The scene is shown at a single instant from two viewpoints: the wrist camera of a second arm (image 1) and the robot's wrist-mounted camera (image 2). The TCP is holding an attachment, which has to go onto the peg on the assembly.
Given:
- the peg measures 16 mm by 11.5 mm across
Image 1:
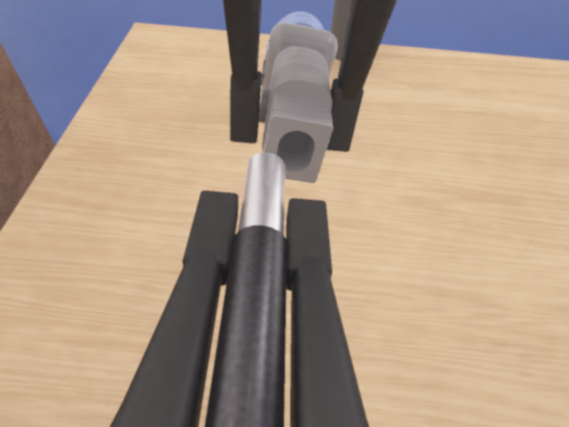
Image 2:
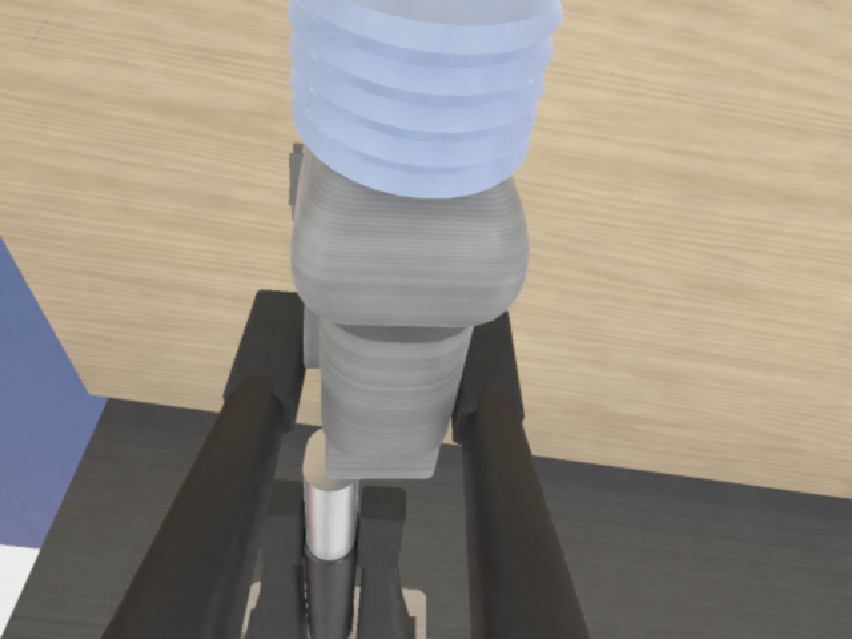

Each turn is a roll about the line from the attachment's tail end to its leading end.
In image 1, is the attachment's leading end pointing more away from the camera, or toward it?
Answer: toward

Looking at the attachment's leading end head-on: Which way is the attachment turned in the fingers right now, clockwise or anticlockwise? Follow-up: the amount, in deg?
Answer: clockwise, 4.9 degrees

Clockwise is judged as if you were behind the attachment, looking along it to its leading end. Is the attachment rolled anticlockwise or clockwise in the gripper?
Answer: anticlockwise

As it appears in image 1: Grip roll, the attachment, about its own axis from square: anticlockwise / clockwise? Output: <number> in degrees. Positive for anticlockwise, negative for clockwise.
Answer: -4.9

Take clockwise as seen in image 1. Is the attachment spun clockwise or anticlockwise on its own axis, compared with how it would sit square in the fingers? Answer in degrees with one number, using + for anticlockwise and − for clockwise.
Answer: -4.9
